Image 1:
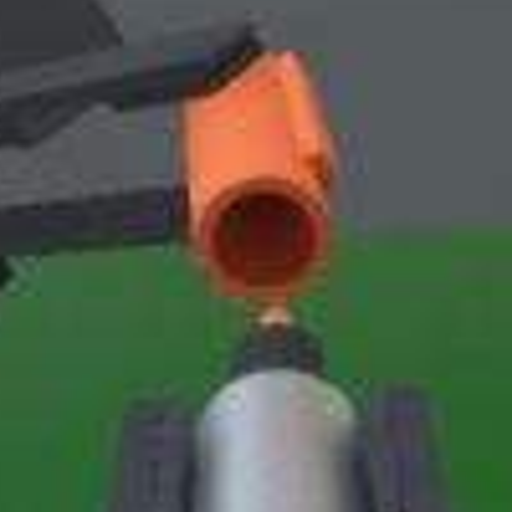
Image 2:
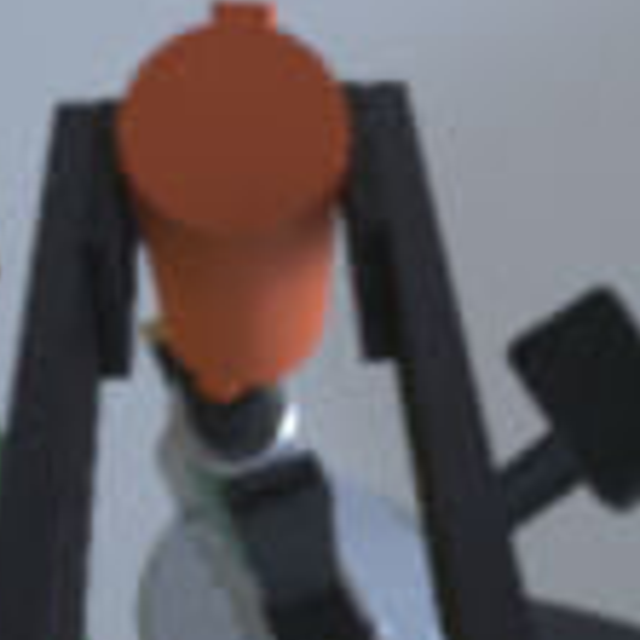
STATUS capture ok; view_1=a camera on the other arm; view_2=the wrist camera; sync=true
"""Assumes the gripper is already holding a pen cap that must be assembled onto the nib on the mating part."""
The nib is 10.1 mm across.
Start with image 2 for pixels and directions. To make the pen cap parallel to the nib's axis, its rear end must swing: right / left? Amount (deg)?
left, 2°
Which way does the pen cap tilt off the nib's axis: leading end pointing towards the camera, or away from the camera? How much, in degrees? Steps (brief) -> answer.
If it were straight, the pen cap would be seen about 18° from end-on
It's seen about 14° from end-on
Its rear end leans 18 - 14 = 4° towards the camera, so its leading end points away from the camera
=> away, 4°
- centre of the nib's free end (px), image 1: (276, 321)
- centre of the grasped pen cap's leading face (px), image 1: (264, 240)
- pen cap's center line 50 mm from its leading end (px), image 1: (239, 101)
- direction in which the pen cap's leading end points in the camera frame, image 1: [0.11, 0.28, -0.95]
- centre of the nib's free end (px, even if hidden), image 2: (213, 353)
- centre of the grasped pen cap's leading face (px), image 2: (243, 308)
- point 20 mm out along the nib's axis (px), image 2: (196, 294)
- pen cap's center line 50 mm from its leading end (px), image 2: (233, 131)
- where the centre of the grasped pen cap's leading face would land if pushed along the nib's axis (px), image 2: (250, 346)
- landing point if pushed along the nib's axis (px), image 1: (264, 289)
